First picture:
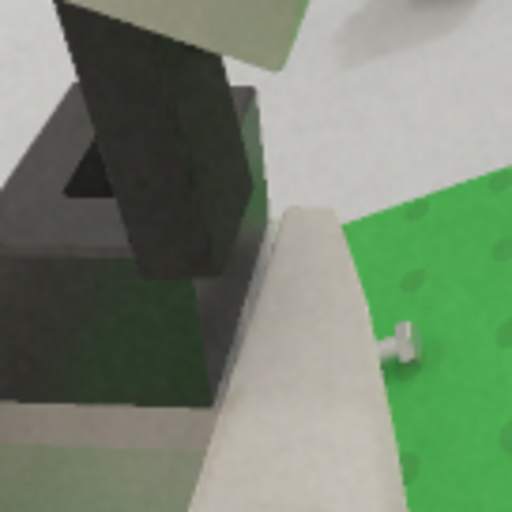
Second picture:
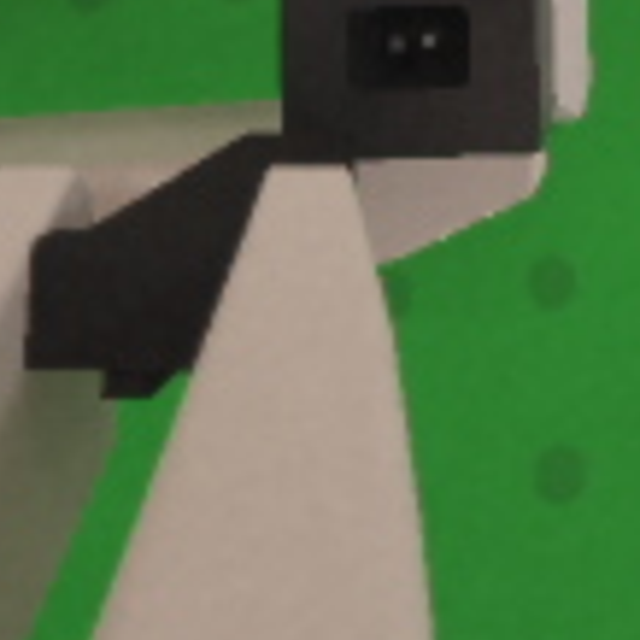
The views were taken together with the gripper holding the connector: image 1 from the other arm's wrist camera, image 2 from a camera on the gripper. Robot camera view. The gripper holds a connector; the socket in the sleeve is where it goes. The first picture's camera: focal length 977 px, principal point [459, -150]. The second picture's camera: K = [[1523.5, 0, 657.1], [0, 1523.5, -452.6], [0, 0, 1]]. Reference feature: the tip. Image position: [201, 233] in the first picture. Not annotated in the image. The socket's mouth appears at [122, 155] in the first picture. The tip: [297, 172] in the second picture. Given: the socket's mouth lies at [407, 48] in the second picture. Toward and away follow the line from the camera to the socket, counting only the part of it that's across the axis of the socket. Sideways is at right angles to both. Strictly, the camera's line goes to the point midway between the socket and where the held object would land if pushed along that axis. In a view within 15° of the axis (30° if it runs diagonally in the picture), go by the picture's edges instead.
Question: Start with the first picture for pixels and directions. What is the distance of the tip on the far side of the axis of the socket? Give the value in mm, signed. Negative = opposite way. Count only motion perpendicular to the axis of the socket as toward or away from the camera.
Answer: -8.8
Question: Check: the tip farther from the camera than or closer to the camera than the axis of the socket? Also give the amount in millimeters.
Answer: closer, 8.8 mm
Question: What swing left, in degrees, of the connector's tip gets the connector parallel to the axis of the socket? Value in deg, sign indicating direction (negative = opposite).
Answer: +5.6
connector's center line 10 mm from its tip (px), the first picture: [160, 84]
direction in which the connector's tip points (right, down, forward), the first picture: [0.11, 0.92, 0.38]
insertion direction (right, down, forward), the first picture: [0.01, 0.92, 0.38]
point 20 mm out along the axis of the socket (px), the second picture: [333, 145]
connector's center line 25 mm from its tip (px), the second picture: [150, 288]
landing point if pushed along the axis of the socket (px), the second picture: [299, 170]
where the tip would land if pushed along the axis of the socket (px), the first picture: [201, 238]
